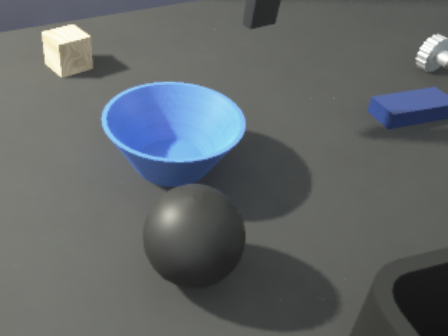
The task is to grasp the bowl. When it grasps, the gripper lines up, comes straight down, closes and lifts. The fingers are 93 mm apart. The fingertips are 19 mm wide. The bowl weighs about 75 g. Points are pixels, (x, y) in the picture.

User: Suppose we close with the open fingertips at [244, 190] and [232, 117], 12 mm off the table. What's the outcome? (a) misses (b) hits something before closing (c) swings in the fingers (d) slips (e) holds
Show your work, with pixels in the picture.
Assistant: Way in: clear.
The fingers overlap it by 30 mm from their tips.
They meet a corner or a slope.
That's too steep for friction to hold.
Answer: d
